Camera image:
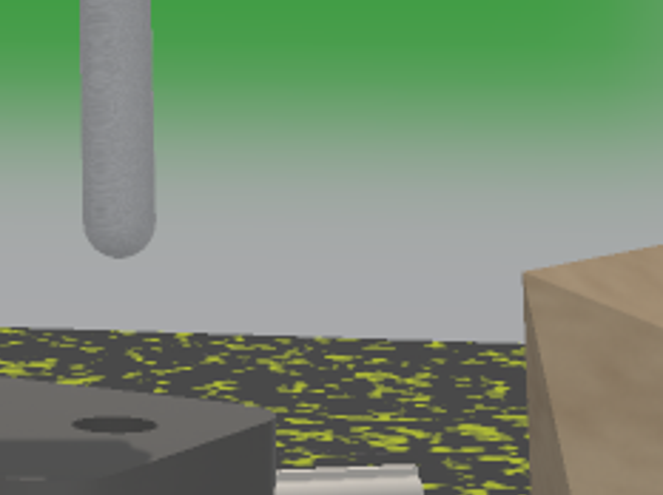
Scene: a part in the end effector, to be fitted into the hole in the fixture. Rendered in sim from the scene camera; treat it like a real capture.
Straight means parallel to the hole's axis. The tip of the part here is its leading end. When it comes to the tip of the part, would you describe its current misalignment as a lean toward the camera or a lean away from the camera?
Toward
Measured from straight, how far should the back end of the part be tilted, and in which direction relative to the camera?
12°, toward the camera
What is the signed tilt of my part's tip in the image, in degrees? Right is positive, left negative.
2°
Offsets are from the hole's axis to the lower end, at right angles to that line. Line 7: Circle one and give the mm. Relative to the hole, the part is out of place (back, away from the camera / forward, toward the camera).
Forward, toward the camera, 7.1 mm
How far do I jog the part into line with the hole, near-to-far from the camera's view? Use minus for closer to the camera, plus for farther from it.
+7.1 mm
